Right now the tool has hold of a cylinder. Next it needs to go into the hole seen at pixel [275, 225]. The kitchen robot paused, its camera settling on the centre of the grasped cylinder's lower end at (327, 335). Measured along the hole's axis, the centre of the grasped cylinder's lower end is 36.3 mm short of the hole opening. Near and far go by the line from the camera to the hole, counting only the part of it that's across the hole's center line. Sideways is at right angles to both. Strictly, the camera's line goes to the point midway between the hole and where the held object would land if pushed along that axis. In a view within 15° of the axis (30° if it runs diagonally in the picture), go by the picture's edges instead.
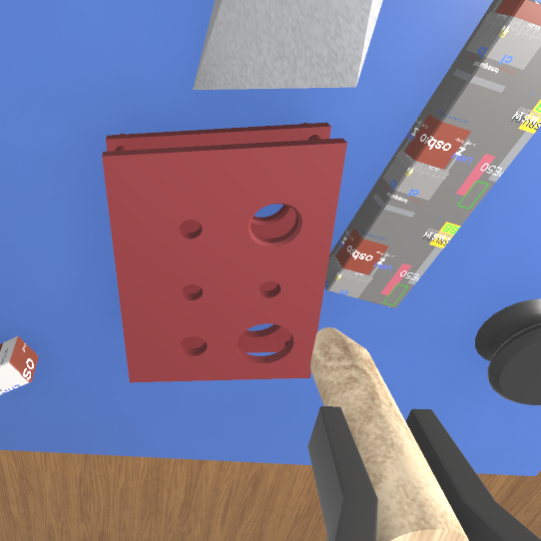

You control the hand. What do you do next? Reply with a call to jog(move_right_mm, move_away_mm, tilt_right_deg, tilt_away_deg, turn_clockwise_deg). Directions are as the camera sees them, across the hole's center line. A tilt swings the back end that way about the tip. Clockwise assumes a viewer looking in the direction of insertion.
jog(-1.0, -19.6, 0, 0, 0)
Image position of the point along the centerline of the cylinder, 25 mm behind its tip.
(361, 409)
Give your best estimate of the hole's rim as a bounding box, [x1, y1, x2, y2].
[251, 205, 299, 244]
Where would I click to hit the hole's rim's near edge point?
(267, 207)
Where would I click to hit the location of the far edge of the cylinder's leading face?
(330, 342)
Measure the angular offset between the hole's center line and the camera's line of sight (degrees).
38
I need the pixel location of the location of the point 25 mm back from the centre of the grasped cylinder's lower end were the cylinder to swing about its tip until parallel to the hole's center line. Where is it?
(361, 409)
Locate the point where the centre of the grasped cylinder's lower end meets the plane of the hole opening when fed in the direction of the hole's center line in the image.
(294, 261)
